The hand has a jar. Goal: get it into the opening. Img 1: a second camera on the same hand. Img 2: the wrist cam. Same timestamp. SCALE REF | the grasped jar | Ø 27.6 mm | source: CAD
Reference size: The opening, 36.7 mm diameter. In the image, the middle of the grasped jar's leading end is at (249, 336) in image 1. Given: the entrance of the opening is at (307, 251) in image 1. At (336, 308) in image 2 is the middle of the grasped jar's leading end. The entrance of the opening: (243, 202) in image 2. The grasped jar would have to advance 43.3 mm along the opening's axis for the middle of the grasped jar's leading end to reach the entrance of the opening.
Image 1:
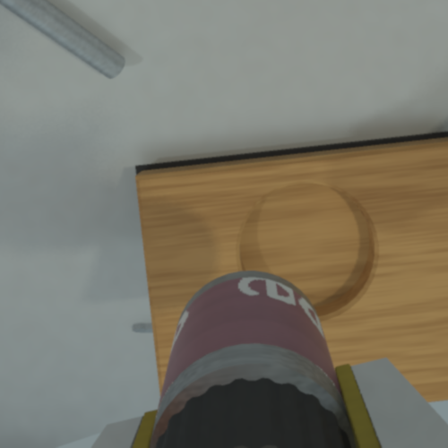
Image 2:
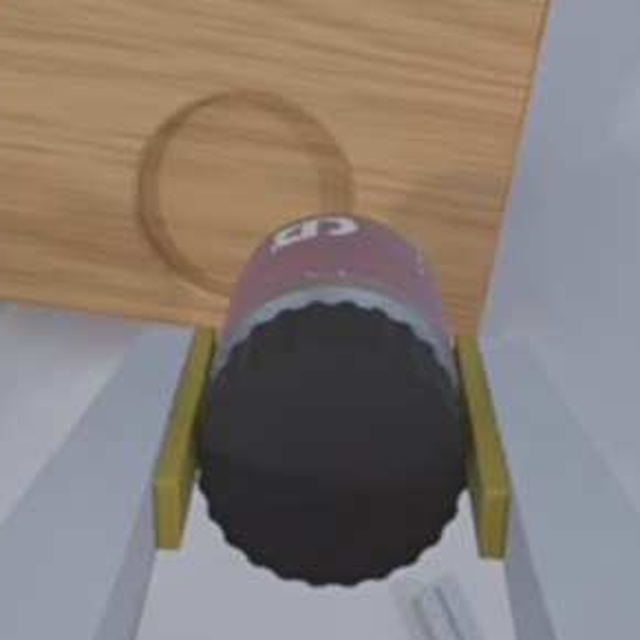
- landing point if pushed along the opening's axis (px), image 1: (248, 265)
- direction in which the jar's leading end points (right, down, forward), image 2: [0.02, -0.30, 0.96]
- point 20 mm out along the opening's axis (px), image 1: (316, 276)
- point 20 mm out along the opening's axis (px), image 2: (232, 243)
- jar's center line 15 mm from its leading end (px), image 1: (250, 383)
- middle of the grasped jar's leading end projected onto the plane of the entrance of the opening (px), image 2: (339, 204)

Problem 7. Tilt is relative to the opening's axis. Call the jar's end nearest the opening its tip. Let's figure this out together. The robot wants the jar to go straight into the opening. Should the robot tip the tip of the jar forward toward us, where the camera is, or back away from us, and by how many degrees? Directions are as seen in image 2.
Forward toward us, 4.4 degrees.

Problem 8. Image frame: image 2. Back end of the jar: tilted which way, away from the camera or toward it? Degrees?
Toward the camera, 4.4°
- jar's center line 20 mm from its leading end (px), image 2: (334, 364)
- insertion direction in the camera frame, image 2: [0.02, -0.37, 0.93]
